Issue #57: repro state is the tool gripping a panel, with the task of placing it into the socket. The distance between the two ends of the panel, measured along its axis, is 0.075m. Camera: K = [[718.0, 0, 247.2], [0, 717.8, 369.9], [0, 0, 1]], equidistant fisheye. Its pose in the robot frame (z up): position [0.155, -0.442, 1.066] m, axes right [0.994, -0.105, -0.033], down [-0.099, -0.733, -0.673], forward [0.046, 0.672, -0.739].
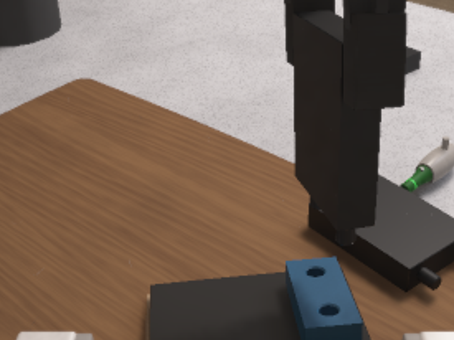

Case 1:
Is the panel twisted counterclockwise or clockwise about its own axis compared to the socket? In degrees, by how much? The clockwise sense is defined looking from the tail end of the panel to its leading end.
9° counterclockwise
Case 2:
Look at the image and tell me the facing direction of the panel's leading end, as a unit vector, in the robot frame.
[-0.01, -0.12, -0.99]
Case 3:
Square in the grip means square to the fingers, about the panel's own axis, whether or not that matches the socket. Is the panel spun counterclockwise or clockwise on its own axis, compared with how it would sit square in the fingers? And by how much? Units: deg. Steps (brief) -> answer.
Across its leading end, its midline runs from (323, 224) to (339, 221)
Square in the fingers, that would run from (323, 224) to (339, 221)
So it's rolled about 0°
So: 0°
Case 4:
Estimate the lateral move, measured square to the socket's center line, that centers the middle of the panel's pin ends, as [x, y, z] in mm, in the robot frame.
[-3.7, -0.3, 0.0]
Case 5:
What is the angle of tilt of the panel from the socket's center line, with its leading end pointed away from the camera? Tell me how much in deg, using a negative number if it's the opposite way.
3
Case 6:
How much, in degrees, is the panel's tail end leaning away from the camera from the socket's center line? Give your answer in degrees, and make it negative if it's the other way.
-3
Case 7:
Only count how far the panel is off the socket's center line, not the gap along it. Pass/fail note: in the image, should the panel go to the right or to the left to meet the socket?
To the left
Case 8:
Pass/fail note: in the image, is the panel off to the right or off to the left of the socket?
Off to the right
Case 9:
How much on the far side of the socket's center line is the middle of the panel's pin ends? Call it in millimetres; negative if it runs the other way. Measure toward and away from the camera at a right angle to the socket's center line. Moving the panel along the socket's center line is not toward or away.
1.0
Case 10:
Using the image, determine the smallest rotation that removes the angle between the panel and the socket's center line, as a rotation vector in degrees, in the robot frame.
[-3, 0, 0]
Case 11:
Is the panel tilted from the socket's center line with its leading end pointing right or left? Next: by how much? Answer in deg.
1° left
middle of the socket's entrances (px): (321, 289)
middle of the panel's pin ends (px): (331, 223)
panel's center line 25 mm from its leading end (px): (333, 161)
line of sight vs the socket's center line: 58°
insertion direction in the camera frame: [0.05, 0.79, 0.61]
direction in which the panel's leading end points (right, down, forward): [0.04, 0.76, 0.65]
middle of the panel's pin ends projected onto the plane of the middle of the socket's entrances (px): (330, 288)
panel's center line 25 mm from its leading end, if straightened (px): (331, 160)
